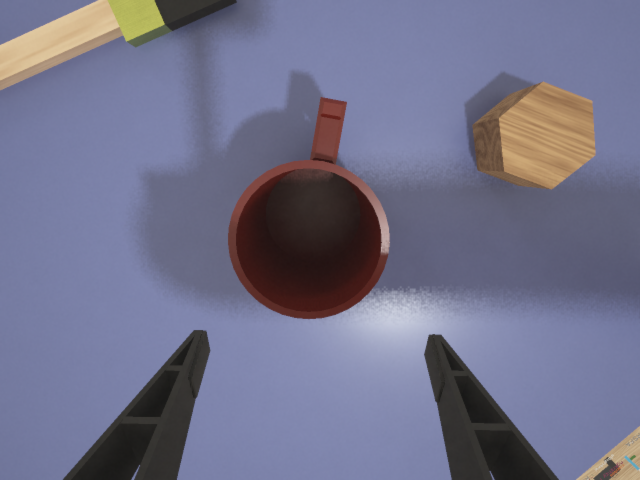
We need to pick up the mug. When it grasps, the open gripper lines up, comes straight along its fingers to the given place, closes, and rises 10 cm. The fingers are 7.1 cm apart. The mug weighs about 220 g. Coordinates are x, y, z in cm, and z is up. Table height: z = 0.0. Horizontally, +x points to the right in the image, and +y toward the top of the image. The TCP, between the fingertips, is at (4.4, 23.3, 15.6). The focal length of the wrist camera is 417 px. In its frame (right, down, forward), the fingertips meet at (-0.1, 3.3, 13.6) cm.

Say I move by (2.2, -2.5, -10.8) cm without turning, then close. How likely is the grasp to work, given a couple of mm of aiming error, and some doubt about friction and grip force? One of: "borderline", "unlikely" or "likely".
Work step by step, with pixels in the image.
Open fingertips: (296, 305) and (416, 307)
Their height above the table: 4.8 cm
Way in: clear.
Between the pads: nothing. They close 1.0 cm to the side of it.
Answer: unlikely

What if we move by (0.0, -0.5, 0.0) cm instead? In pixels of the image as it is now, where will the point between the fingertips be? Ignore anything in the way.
(317, 357)

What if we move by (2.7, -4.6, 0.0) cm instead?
(394, 467)

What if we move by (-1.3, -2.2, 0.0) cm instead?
(277, 404)

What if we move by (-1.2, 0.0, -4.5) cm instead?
(291, 298)

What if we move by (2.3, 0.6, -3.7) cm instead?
(373, 292)

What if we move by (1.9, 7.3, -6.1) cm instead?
(360, 126)

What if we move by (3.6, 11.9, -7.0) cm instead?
(399, 22)

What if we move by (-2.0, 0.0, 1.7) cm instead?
(247, 367)
